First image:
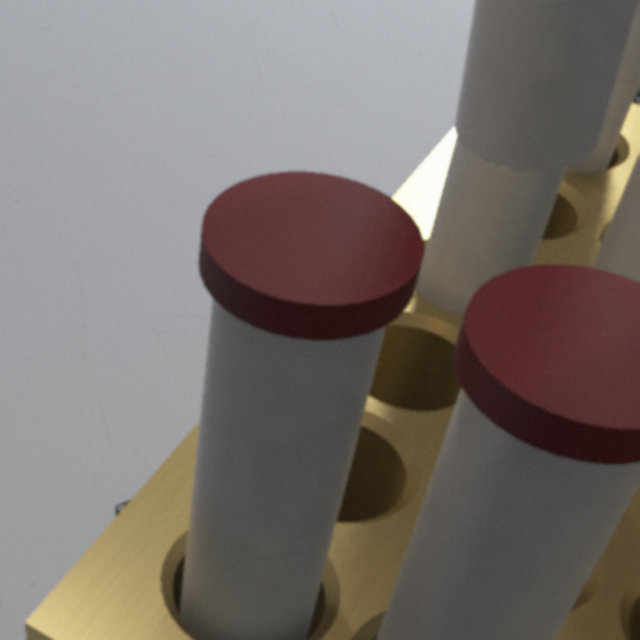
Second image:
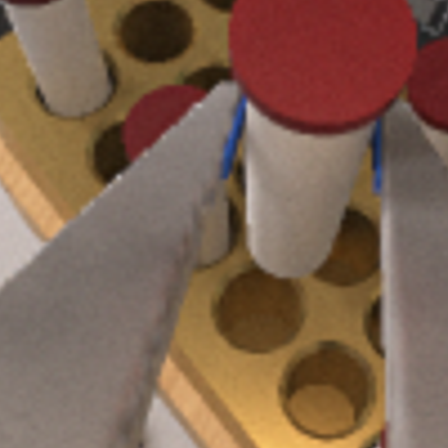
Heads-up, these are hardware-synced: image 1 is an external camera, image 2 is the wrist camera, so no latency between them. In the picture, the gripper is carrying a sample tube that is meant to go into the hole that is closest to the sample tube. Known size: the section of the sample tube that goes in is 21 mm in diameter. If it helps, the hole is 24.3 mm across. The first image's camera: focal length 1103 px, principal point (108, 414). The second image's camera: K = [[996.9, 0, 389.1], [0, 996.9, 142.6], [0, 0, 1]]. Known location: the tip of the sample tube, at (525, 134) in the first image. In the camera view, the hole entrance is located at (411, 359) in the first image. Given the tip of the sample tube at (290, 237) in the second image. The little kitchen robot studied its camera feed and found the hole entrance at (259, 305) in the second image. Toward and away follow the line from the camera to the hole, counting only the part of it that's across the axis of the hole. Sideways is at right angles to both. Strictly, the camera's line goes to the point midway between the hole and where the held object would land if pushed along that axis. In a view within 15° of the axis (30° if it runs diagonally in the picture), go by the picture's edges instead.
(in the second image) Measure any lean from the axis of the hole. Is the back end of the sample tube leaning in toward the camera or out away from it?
toward
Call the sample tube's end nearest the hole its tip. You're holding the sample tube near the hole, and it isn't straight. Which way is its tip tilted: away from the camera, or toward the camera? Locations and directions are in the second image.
away
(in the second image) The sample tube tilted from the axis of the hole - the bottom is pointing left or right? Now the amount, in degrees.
1° left
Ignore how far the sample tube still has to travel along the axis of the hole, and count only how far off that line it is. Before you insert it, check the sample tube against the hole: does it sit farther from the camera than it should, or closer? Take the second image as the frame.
Farther
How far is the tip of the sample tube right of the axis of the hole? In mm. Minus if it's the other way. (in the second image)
7.7
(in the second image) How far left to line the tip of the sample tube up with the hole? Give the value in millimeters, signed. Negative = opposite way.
7.7
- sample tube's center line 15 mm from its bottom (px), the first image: (544, 45)
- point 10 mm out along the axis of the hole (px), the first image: (422, 319)
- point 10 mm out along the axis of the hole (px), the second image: (259, 296)
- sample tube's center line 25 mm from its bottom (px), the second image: (294, 212)
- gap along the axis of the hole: 52.8 mm
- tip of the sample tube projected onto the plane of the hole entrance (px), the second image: (286, 295)
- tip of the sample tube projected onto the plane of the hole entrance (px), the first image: (445, 383)
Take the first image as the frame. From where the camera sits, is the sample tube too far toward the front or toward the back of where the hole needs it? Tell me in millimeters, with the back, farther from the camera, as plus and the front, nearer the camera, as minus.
-4.2 mm
